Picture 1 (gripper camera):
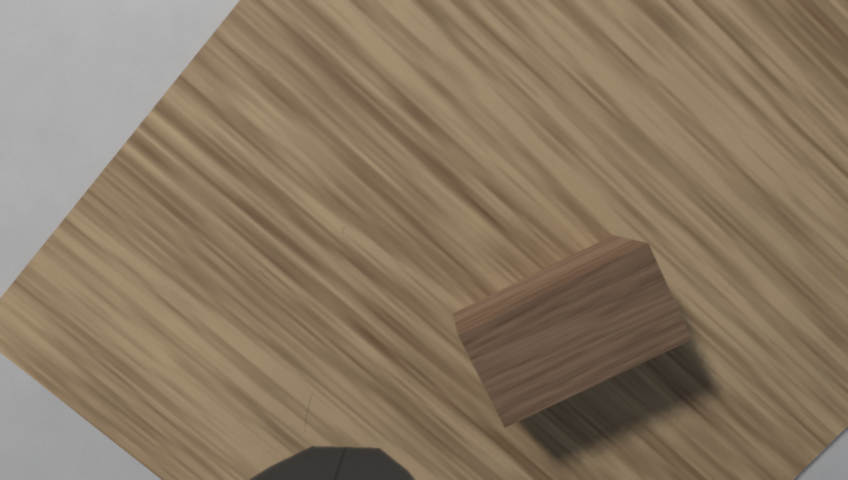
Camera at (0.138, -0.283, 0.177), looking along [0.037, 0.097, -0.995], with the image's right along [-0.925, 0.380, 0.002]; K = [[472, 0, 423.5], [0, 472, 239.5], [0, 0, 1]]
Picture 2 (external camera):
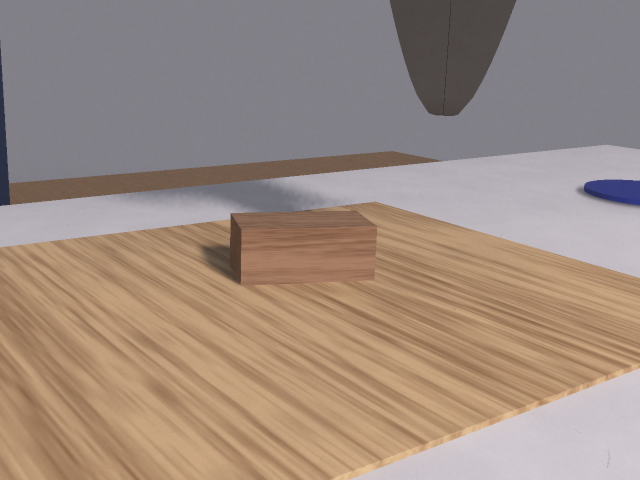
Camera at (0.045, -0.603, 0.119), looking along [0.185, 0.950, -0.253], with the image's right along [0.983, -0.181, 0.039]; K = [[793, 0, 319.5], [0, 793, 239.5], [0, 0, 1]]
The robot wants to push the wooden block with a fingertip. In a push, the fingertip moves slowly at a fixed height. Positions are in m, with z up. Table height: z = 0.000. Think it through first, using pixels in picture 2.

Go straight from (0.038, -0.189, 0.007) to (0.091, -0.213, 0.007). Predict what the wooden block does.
Center of mass: (301, 246)
Path: (155, 244) to (261, 255)
Looking along the push, its line passes 0.001 m right of the center of mass.
That leaves almost no lever to turn it.
Answer: It slides along with almost no turn.
